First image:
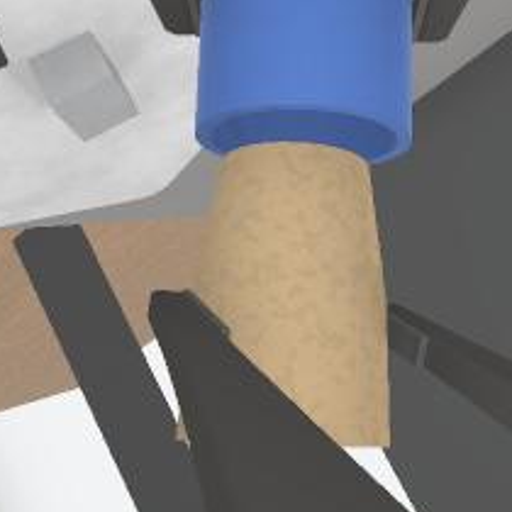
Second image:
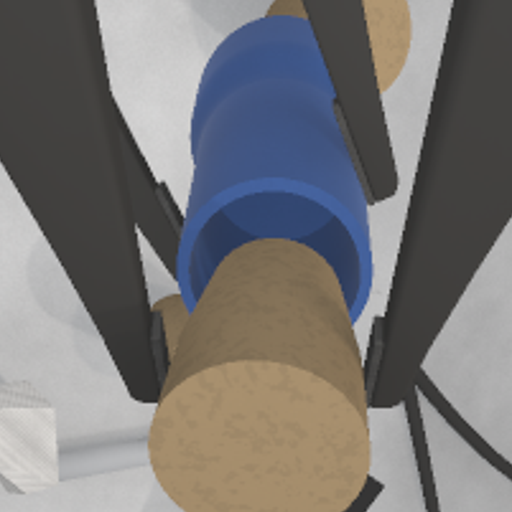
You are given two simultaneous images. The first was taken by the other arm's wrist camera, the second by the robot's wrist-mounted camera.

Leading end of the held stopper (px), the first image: (295, 166)
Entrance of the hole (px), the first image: (303, 141)
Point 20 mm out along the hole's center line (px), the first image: (300, 259)
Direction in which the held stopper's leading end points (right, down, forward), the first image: [0.04, -0.97, 0.24]
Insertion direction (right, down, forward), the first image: [0.02, -0.98, 0.21]
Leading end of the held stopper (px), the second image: (275, 303)
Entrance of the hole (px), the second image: (274, 277)
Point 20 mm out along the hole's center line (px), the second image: (271, 337)
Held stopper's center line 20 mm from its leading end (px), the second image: (268, 363)
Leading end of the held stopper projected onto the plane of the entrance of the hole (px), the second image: (275, 293)
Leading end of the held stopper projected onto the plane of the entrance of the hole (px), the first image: (296, 146)

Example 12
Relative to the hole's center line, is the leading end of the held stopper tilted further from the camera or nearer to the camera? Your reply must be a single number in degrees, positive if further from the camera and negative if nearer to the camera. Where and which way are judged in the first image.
2

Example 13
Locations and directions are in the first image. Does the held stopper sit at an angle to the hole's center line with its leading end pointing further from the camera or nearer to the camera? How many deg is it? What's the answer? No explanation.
Further, 2°

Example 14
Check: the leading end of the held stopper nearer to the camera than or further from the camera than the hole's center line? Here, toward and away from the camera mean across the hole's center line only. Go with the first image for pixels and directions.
Further

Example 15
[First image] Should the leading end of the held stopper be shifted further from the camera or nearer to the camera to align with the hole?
Nearer

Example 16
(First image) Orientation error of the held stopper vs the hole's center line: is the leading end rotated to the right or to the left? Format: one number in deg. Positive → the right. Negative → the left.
1

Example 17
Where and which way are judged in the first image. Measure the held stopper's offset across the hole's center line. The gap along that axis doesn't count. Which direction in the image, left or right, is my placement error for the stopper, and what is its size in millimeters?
Left, 1 mm

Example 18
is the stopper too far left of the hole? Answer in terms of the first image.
yes

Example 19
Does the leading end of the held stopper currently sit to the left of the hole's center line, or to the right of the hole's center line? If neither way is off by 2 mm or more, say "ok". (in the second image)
ok
